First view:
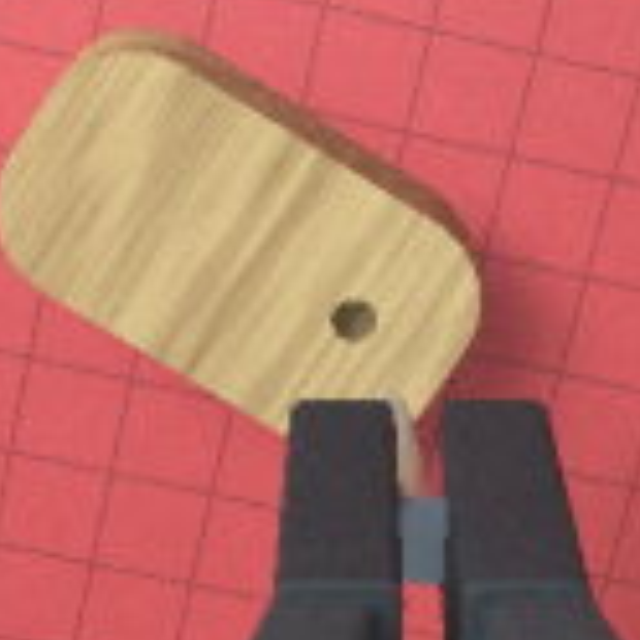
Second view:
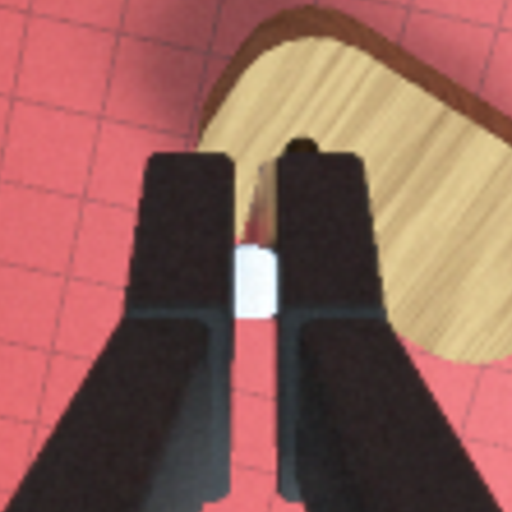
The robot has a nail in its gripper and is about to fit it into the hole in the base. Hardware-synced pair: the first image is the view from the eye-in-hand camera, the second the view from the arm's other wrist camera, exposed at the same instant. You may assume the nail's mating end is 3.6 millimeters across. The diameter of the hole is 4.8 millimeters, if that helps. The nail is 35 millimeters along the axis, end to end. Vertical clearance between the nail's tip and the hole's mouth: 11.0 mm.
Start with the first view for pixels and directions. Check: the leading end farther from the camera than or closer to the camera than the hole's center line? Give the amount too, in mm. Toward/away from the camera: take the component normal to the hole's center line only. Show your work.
The first view: leading end at (384, 392), hole at (354, 320)
The second view: leading end at (277, 157), hole at (301, 154)
Let g be the gap along the axis, d the offset away from the first view's camera, and s the offset to the right in the first view
s ≈ 3.0 mm
In the first view it looks 7.1 mm out along the axis: 0.32 g + 0.95 d - 0.02 s = 7.1
In the second view it looks 0.1 mm out along the axis: 0.35 g - 0.93 d - 0.06 s = 0.1
Solving: g = 11.0 mm, d = 3.8 mm
=> farther, 3.8 mm
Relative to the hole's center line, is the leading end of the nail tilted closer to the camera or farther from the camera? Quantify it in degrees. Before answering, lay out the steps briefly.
If it were straight, the nail would be seen about 21° from end-on
It's seen about 21° from end-on
Its back end leans 21 - 21 = 0°
=> 0 degrees
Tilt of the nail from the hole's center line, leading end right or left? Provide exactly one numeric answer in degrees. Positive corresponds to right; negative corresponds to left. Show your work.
Leading end at (384, 392)
30 mm back along its center line: (419, 515)
If it were straight, that would be at (388, 516)
The difference has a component of 31.1 px right
At about 11.7 px/mm, that's 31.1 / 11.7 = 2.7 mm
Its back end leans asin(2.7 / 30) = 5° that way, so its leading end points left
=> -5
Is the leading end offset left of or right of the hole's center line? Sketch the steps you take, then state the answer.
Leading end at (384, 392), hole at (354, 320)
Gap along the axis ≈ 11.0 mm
Pushed straight in, it lands at (383, 355)
Its miss has a component of 29.1 px right
Scale that way ≈ 9.56 px/mm
Offset = 29.1 / 9.56 = 3.0 mm
=> right
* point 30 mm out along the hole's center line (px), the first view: (353, 426)
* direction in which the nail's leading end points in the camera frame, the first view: [-0.09, -0.27, 0.96]
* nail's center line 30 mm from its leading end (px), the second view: (254, 261)
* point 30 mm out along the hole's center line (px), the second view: (307, 253)
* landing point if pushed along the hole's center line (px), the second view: (276, 125)
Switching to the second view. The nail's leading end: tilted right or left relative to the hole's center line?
right
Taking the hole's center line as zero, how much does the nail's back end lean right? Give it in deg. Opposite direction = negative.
-5
